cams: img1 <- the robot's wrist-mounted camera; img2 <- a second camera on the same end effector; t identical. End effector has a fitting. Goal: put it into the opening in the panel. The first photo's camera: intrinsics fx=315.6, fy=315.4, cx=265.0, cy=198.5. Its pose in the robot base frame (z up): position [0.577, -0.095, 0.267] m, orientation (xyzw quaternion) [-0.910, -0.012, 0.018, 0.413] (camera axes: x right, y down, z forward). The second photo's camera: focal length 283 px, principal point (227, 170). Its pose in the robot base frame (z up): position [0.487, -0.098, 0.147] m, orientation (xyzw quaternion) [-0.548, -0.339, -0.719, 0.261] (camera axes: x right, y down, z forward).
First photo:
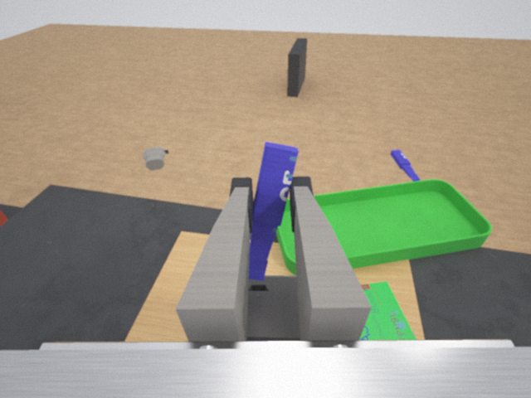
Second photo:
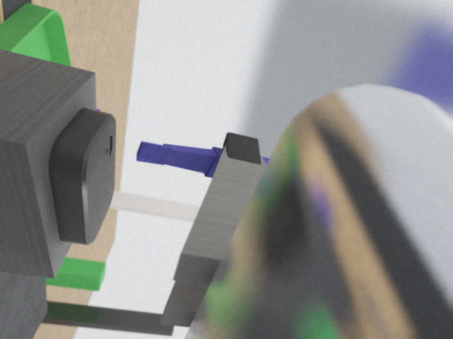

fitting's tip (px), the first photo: (253, 277)
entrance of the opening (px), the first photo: (258, 287)
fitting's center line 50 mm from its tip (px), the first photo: (272, 189)
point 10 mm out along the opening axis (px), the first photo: (257, 277)
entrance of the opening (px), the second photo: (111, 144)
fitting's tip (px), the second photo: (139, 149)
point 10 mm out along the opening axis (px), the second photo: (135, 149)
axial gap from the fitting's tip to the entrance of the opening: 12.0 mm
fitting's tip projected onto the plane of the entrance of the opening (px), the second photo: (109, 143)
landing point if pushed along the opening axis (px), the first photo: (254, 290)
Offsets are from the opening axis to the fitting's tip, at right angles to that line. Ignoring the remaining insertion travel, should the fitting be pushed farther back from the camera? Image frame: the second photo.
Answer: Yes.
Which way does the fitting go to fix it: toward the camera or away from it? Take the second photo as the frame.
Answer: Away from the camera, 2.7 mm.
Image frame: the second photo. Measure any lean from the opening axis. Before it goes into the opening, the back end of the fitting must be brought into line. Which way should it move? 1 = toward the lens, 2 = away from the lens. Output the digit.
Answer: 1
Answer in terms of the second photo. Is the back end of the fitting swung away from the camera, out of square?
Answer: Yes
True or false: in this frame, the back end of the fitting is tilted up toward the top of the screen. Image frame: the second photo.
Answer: True
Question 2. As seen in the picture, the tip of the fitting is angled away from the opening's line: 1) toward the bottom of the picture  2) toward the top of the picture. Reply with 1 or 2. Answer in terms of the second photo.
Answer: 1
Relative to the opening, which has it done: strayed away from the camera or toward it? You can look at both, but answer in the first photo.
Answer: toward
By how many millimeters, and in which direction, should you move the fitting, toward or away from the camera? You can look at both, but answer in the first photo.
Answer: 1.6 mm away from the camera
